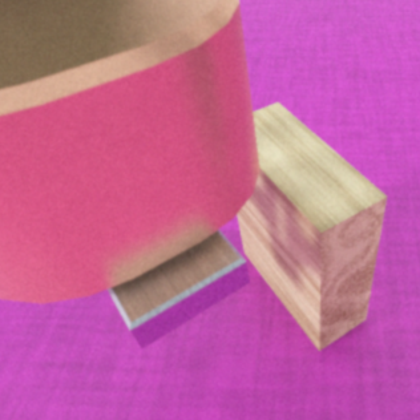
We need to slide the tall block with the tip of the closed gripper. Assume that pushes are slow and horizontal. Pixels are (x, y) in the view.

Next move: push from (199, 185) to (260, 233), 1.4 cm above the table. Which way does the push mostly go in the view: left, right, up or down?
right

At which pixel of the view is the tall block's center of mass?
(299, 231)

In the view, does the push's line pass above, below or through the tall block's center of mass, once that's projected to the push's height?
Through it

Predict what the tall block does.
It slides along with almost no turn.
